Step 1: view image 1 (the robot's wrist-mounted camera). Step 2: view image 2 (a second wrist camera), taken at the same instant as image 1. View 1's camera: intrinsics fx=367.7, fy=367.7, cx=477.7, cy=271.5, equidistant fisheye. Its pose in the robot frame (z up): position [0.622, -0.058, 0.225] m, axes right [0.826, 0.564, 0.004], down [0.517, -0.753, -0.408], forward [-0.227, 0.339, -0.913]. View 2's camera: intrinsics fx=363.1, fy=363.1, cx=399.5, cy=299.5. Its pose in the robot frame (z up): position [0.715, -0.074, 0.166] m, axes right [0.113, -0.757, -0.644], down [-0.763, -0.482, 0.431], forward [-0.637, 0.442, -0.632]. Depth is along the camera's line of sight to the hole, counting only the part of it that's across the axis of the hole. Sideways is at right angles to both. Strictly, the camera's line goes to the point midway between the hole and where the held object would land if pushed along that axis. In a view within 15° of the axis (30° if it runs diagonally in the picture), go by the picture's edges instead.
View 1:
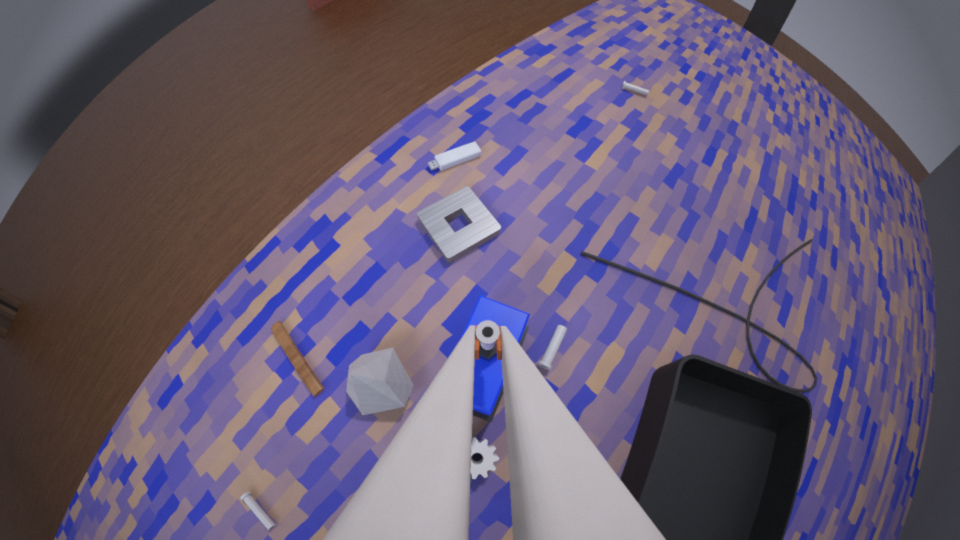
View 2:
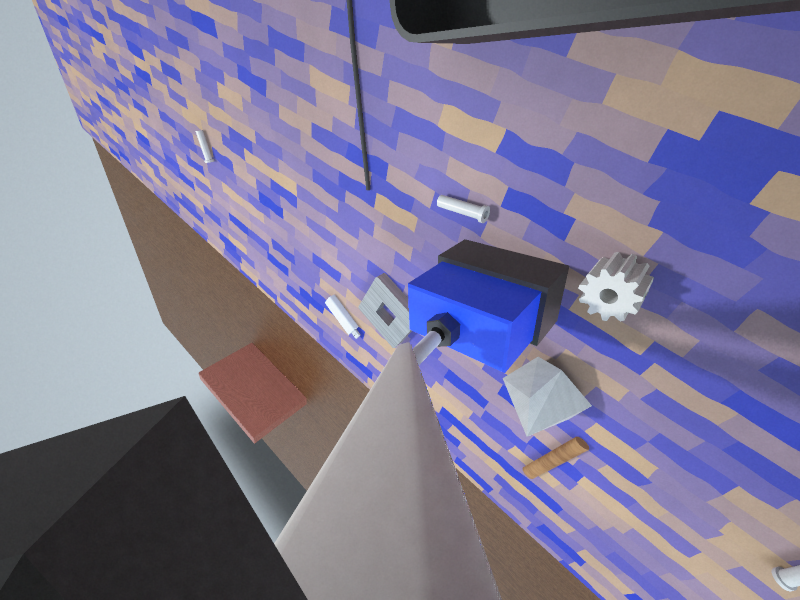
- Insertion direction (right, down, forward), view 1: [0.00, 0.41, 0.91]
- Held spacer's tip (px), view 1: (487, 342)

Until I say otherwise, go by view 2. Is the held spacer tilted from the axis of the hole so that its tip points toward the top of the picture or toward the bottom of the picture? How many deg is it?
Up, 4°

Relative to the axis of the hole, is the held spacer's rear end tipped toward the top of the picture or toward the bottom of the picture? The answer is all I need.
Down
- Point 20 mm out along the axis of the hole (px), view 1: (488, 331)
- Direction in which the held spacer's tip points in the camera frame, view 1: [0.03, 0.33, 0.94]
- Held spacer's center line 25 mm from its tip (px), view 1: (487, 333)
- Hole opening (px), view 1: (487, 342)
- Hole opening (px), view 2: (437, 334)
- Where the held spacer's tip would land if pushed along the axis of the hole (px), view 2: (438, 333)
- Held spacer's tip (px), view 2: (434, 337)
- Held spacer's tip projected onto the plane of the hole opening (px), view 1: (487, 344)
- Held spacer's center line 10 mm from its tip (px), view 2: (422, 350)

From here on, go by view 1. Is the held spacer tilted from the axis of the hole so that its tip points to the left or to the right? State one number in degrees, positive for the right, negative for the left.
+2
